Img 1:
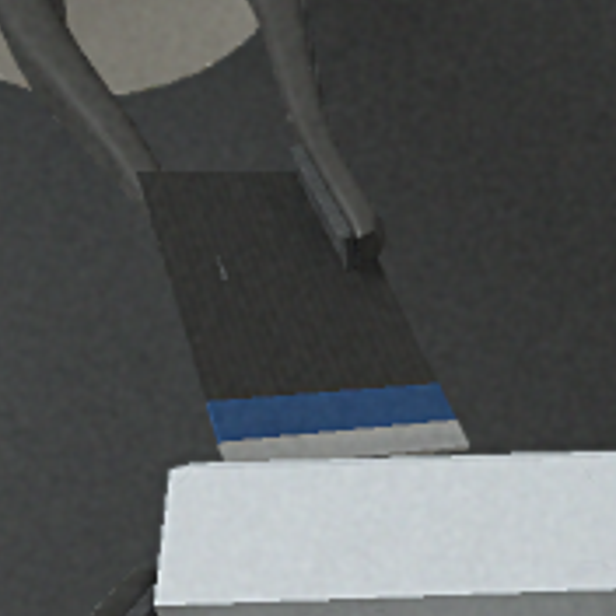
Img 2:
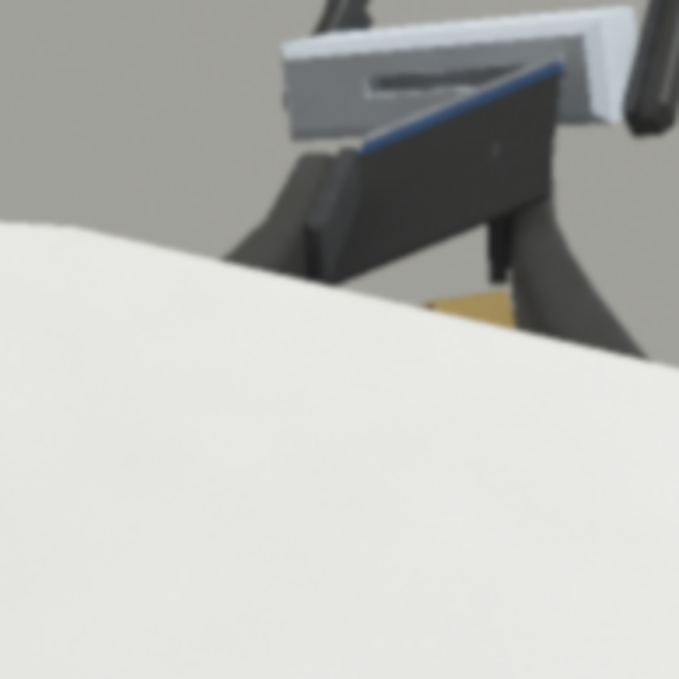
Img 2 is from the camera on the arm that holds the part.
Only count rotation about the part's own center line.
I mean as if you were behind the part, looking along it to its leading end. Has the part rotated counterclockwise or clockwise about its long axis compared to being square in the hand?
Counterclockwise

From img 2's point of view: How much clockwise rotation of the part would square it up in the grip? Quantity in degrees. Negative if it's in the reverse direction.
23

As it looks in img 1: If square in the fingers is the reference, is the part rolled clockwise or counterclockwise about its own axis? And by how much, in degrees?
23° clockwise

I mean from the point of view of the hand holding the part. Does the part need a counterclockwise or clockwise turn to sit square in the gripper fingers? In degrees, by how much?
23° clockwise
